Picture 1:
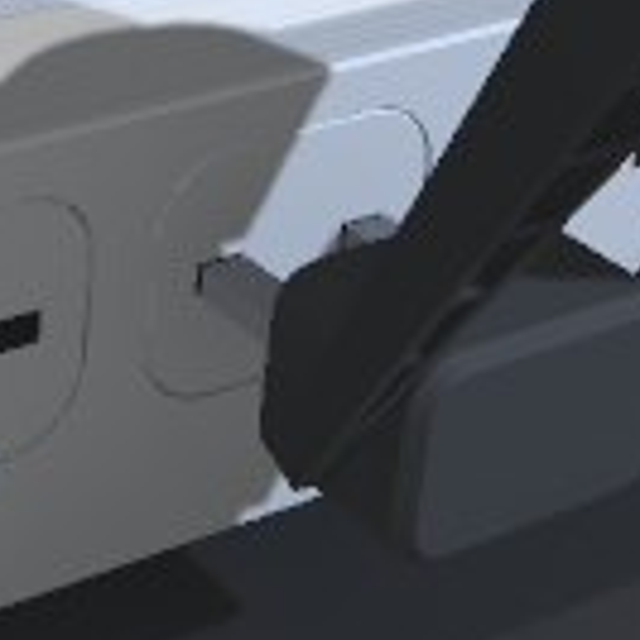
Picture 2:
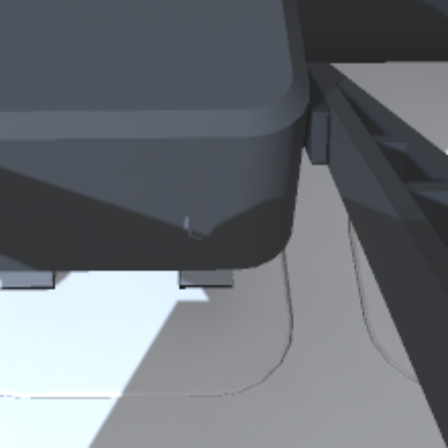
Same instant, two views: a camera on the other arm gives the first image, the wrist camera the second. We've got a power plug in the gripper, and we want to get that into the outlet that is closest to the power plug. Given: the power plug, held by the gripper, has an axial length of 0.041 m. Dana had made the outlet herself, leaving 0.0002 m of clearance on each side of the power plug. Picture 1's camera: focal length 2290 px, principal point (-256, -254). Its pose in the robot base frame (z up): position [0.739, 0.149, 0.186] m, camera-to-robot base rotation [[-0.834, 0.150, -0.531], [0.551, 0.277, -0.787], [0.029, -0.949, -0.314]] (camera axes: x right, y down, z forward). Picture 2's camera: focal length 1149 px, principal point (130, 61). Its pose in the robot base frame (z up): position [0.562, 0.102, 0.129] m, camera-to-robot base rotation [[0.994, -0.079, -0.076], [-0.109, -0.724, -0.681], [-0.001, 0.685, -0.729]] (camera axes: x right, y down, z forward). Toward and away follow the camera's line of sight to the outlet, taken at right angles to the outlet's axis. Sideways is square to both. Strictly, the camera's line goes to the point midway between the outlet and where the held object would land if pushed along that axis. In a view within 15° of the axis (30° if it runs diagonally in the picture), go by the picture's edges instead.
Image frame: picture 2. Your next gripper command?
It's lined up and straight, so guide it straight in.
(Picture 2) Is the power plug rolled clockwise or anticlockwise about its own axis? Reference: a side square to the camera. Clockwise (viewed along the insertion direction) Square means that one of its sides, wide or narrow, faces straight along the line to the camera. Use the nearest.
Clockwise
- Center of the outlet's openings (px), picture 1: (290, 253)
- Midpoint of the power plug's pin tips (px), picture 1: (291, 252)
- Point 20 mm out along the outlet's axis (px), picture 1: (409, 336)
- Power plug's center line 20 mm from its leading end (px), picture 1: (410, 335)
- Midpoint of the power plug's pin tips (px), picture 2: (116, 275)
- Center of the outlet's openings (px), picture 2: (116, 274)
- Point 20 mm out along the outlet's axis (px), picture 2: (113, 167)
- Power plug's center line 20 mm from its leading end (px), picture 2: (112, 168)
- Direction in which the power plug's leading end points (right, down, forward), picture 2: [0.01, 0.73, 0.69]
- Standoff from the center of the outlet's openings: 0.2 mm
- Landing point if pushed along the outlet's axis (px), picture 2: (116, 275)
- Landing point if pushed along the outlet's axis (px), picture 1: (291, 251)
